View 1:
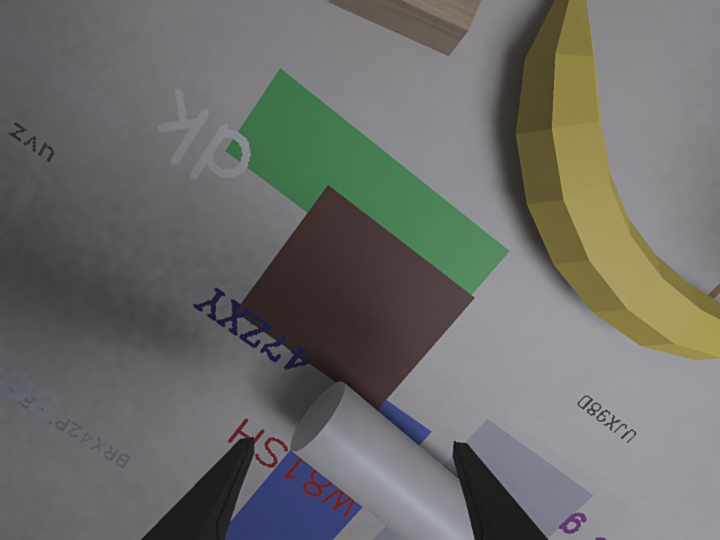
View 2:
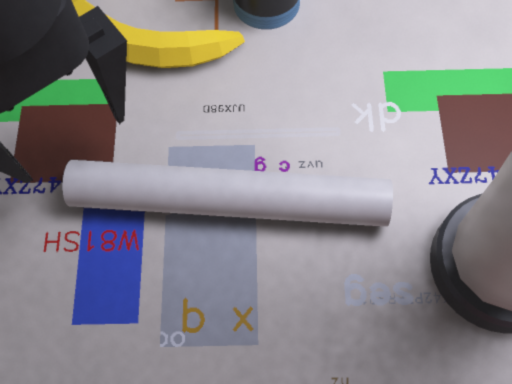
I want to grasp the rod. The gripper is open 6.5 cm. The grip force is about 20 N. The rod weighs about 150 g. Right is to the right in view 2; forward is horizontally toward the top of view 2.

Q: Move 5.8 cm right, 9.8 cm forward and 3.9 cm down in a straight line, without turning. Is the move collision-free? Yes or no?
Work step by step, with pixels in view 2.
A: Path of the gripper's tip: (74, 148) to (179, 57)
Height above the table: 4.2 cm to 0.2 cm
After 7.8 cm, a finger hits the banana at (185, 57).
Answer: No
